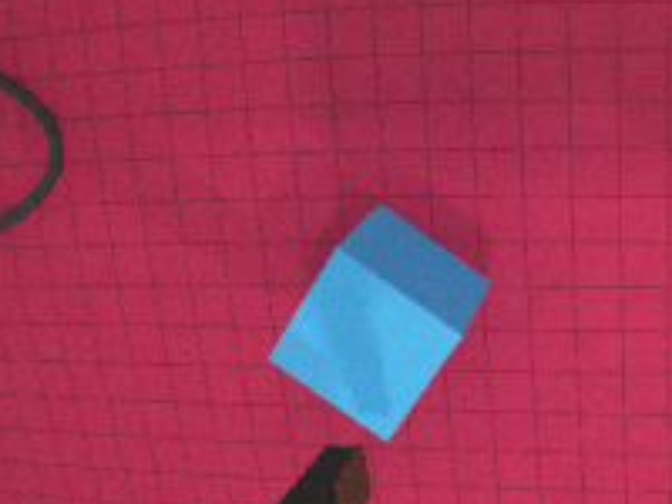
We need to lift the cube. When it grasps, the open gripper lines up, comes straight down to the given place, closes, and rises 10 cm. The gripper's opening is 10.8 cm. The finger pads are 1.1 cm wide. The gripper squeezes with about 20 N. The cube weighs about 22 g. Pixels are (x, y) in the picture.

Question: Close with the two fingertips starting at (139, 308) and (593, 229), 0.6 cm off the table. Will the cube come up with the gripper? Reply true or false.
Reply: false
